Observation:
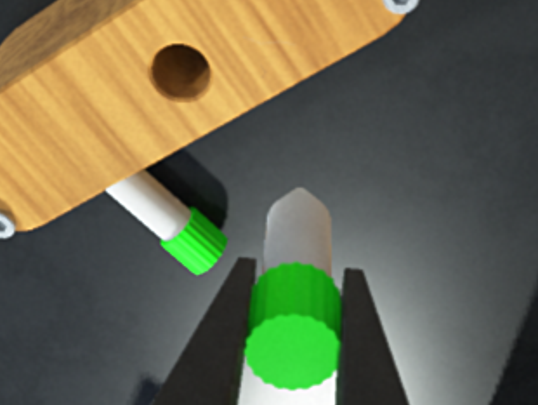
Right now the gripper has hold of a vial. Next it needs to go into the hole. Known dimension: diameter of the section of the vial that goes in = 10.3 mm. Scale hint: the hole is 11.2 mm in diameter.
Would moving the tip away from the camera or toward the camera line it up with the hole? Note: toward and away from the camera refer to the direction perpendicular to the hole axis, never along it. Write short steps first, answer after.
Tip at [300, 194], hole at [180, 72]
Gap along the axis ≈ 24.0 mm
Pushed straight in, it lands at [308, 124]
Its miss has a component of 19.7 px away from the camera
Scale that way ≈ 4.76 px/mm
Offset = 19.7 / 4.76 = 4.1 mm
Answer: toward

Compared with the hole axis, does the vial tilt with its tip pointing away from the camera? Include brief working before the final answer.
If it were straight, the vial would be seen about 34° from end-on
It's seen about 29° from end-on
Its rear end leans 34 - 29 = 5° toward the camera, so its tip points away from the camera
Answer: yes
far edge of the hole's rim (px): [175, 99]
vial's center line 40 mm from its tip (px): [293, 338]
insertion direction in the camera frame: [0.10, -0.61, 0.78]
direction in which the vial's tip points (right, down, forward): [0.05, -0.55, 0.84]
